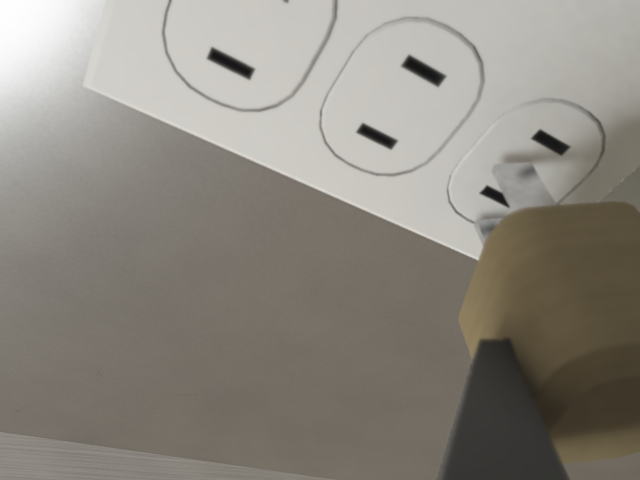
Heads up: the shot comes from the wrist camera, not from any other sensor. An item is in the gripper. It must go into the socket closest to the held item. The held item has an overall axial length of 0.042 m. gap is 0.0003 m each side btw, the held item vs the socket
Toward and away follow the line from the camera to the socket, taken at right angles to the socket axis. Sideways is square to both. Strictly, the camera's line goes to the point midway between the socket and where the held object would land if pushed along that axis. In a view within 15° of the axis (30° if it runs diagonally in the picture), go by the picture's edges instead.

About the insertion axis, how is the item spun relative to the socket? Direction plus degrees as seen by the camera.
CCW 28°

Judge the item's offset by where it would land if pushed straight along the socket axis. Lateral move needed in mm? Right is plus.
4.9 mm

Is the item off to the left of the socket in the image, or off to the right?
It's off to the left.

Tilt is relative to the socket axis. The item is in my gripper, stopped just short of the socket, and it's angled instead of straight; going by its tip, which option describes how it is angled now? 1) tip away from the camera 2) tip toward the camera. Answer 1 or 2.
2

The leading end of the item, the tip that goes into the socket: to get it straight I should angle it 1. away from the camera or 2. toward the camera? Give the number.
1

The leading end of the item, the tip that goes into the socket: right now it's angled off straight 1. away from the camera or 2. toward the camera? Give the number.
2

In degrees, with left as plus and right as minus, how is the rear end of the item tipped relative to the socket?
-3°

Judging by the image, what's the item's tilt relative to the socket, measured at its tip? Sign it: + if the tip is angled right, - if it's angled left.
-3°

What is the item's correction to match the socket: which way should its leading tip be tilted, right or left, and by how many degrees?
Right, 3 degrees

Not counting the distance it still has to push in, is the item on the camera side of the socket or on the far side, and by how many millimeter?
On the far side, 2.0 mm.
